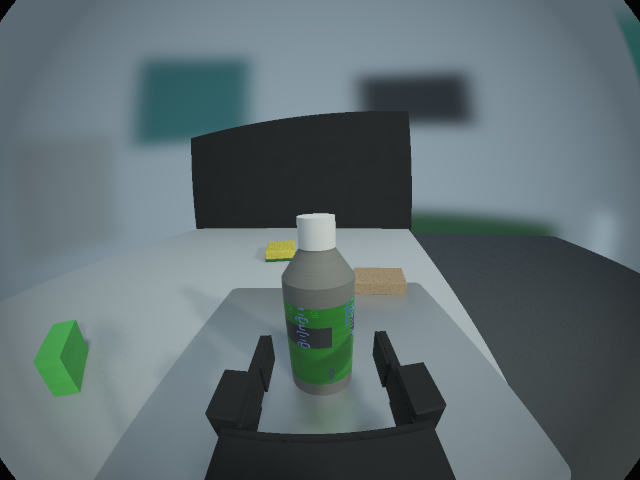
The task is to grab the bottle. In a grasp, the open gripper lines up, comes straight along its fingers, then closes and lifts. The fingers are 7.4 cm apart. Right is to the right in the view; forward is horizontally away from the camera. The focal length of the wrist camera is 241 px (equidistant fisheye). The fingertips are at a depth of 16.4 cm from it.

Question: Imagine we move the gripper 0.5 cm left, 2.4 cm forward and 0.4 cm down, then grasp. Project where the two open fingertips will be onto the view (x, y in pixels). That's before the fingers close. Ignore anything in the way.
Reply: [273, 333] and [362, 330]

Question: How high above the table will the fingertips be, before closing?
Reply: 5.5 cm

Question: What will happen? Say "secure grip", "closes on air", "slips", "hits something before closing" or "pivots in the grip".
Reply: secure grip

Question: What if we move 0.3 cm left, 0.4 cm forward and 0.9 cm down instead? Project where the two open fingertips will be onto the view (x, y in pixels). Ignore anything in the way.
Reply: [272, 352] and [367, 349]

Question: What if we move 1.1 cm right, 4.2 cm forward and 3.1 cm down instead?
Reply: [296, 345] and [374, 341]

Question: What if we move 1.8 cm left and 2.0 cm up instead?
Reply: [245, 324] and [349, 323]

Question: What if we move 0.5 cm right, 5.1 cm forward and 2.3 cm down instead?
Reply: [290, 333] and [366, 330]
